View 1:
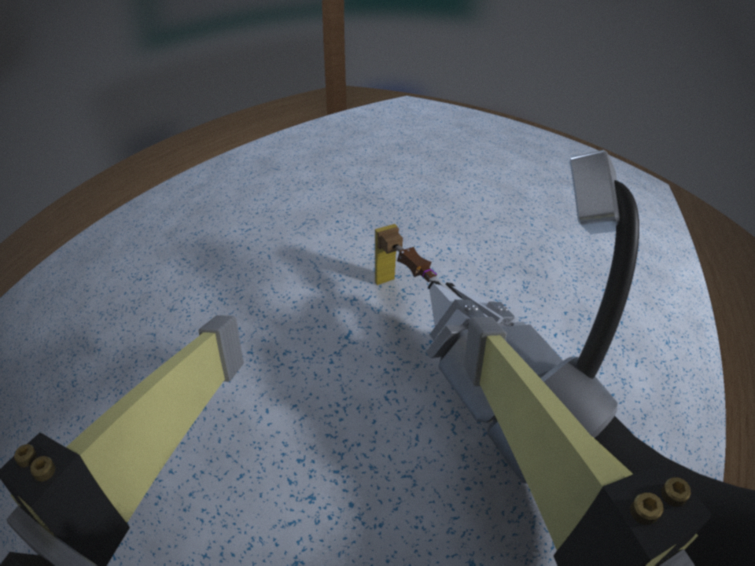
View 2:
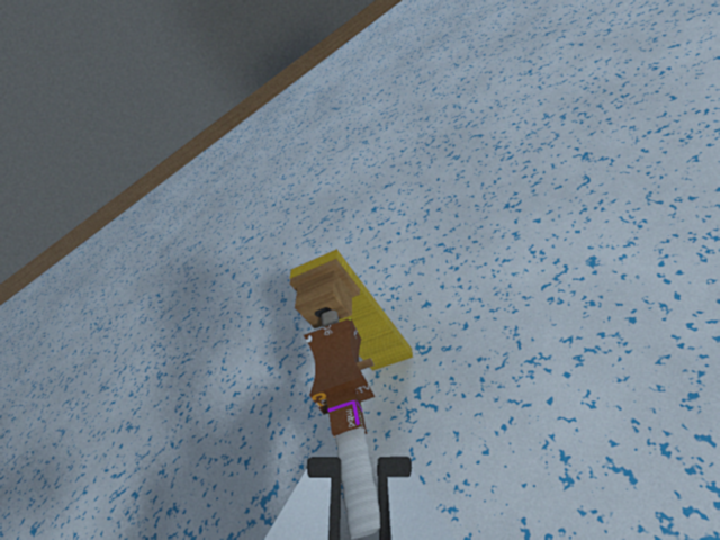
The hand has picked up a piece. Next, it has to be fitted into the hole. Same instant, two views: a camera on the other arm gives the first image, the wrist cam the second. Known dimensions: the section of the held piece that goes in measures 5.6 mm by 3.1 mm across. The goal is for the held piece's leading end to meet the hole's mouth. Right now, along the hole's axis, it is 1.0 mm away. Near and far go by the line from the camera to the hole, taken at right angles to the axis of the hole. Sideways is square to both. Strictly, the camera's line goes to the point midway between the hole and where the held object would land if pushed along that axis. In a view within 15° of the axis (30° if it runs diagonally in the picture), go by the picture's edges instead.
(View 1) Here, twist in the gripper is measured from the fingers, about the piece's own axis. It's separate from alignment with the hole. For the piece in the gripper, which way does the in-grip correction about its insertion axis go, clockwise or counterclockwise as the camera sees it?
clockwise
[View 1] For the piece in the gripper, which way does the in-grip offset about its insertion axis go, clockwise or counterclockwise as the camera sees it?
counterclockwise
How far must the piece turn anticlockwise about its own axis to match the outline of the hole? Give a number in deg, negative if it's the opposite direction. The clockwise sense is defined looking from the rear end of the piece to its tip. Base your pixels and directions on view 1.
11
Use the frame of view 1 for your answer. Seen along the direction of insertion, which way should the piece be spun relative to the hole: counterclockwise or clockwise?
It should be spun counterclockwise.
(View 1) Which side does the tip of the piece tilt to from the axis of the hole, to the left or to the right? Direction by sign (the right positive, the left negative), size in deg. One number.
-6
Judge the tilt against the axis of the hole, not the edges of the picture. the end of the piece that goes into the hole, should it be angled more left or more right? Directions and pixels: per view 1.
right
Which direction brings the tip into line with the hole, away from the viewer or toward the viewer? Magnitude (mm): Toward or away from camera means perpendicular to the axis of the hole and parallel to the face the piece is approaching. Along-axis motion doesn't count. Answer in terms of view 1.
toward, 1.7 mm
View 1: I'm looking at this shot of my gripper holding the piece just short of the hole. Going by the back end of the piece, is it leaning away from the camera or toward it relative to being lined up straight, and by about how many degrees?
Away from the camera, 8°
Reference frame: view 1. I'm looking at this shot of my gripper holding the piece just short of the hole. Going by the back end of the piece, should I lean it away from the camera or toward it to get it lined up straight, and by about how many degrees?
Toward the camera, 8°
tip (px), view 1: (397, 247)
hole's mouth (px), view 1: (395, 246)
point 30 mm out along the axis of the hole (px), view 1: (413, 267)
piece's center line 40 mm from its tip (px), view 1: (430, 275)
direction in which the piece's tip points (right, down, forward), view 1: [-0.58, -0.60, 0.55]
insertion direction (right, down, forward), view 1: [-0.44, -0.62, 0.65]
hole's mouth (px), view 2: (323, 312)
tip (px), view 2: (329, 314)
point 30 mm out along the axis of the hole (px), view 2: (317, 391)
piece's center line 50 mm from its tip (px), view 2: (354, 459)
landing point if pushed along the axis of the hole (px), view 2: (329, 312)
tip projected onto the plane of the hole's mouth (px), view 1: (397, 246)
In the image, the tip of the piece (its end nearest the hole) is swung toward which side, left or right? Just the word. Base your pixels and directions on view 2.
left
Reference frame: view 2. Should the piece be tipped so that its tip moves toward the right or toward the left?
Its tip should move toward the right.
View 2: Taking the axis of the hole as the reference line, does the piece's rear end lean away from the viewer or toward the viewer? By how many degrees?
toward, 3 degrees
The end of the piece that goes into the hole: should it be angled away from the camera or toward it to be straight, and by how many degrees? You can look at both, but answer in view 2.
Toward the camera, 3°
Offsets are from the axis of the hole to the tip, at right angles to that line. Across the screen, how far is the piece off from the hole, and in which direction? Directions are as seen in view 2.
2.0 mm to the right
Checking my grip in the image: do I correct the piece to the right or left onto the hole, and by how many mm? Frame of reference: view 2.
Left, 2.0 mm
